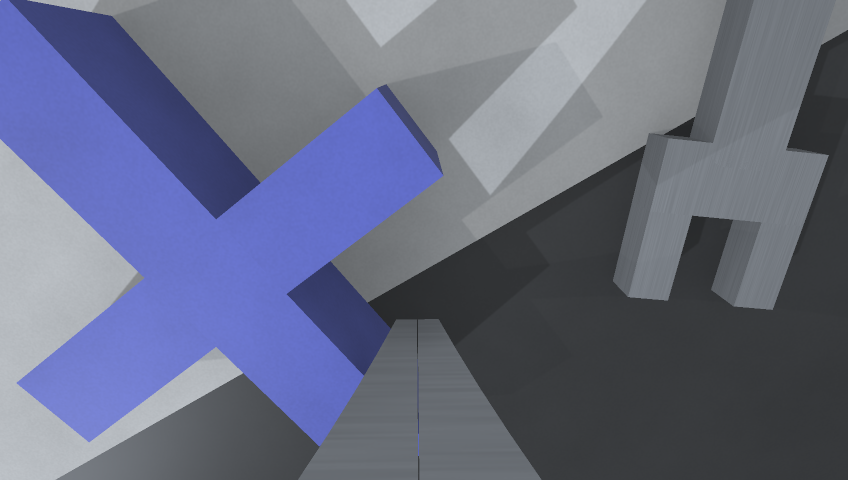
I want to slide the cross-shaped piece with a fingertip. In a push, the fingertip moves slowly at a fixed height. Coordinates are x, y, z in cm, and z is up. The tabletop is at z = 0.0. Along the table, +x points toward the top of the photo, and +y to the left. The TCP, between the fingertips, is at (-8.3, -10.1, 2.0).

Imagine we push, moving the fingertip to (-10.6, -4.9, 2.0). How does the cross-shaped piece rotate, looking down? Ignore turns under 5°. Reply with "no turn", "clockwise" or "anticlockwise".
clockwise
